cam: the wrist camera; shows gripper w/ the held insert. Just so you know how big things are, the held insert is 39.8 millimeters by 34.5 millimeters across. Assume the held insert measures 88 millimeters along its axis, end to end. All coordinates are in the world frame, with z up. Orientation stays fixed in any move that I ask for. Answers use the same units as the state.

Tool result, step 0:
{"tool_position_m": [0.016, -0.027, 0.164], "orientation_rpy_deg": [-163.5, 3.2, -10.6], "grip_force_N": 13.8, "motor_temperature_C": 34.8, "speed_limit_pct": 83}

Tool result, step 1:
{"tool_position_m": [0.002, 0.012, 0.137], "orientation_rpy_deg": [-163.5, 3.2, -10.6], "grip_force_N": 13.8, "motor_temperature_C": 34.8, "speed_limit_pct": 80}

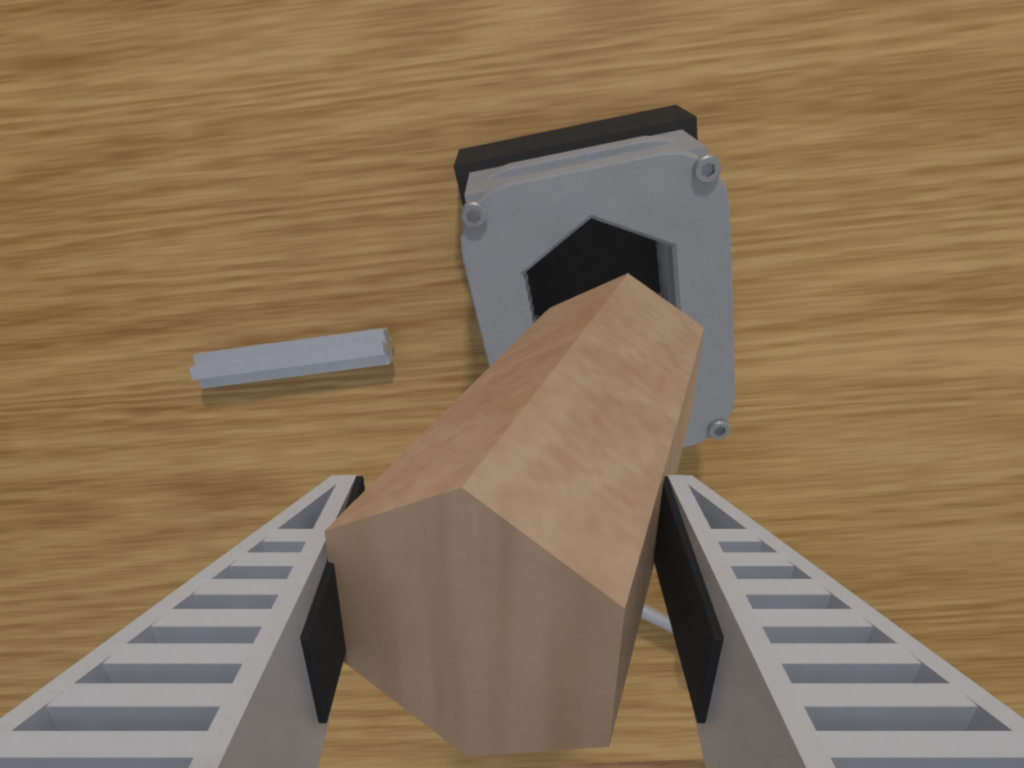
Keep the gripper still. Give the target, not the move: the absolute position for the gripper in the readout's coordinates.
[0.002, 0.012, 0.137]
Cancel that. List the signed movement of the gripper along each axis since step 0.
[-0.014, 0.039, -0.027]
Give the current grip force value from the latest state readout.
13.8 N
